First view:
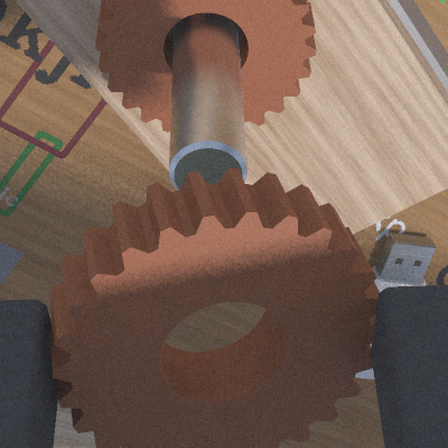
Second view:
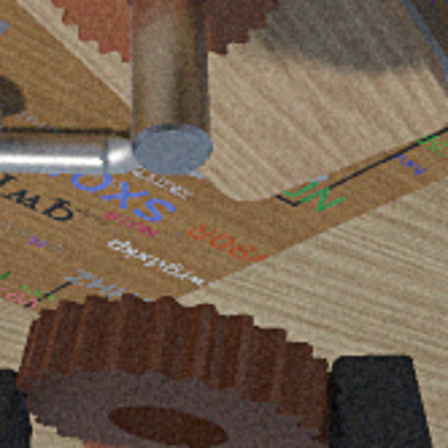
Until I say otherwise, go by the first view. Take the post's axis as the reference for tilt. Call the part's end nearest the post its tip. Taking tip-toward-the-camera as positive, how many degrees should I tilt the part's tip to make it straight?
6 degrees
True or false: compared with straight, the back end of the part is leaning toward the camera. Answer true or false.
true
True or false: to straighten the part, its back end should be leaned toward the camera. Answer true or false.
false
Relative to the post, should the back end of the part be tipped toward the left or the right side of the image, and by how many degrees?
Toward the left side, 11 degrees
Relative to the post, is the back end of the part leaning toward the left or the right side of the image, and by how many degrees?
Toward the right side, 11 degrees
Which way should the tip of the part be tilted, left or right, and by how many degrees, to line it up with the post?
Right, 11 degrees
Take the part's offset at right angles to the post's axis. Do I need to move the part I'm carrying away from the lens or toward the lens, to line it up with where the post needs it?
I need to move it away from the lens.
